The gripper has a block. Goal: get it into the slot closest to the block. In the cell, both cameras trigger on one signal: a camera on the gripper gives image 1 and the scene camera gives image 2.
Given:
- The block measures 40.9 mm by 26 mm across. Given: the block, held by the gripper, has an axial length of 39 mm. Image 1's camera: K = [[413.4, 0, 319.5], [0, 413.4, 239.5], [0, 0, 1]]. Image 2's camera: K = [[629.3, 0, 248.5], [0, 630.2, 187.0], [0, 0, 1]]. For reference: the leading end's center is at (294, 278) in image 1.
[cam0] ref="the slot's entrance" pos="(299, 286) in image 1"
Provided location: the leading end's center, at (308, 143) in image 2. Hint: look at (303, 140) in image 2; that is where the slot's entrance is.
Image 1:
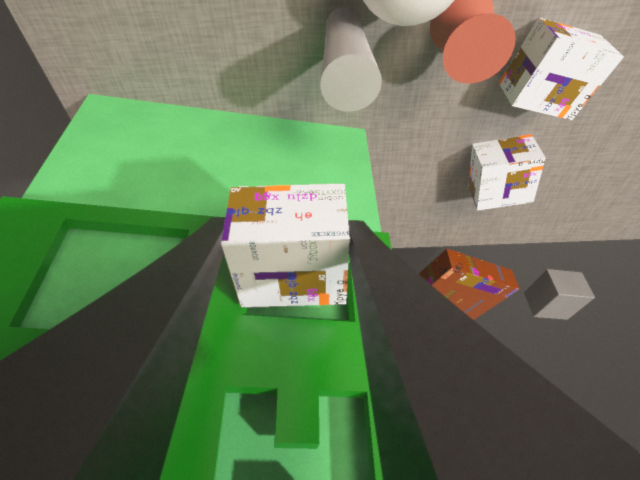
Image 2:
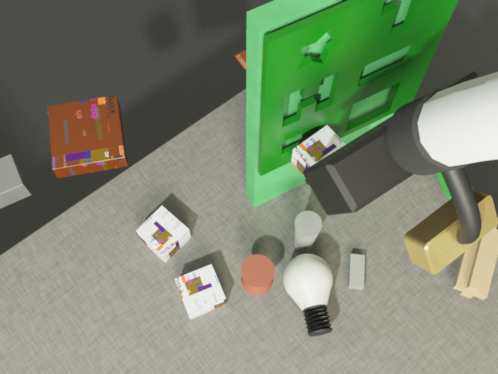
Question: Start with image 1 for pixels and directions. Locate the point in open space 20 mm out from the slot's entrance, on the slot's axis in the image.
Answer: (306, 257)
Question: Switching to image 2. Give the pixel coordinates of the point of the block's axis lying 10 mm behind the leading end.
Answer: (315, 151)
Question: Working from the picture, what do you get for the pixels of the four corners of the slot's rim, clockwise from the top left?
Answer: (284, 142), (324, 123), (320, 138), (282, 156)
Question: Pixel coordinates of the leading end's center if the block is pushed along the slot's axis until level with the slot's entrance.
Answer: (305, 138)
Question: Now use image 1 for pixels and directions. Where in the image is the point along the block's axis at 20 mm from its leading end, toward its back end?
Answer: (290, 247)
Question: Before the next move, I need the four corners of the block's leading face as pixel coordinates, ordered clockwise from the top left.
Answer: (247, 254), (342, 252), (345, 304), (241, 307)
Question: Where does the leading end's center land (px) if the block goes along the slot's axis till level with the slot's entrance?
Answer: (292, 286)
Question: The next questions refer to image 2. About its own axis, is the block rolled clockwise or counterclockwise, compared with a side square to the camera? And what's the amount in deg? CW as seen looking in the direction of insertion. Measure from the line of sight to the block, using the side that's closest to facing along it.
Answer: 23° clockwise
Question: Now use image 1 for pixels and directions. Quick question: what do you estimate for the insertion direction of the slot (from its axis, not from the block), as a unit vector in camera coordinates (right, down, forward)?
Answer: [-0.16, 0.64, 0.75]
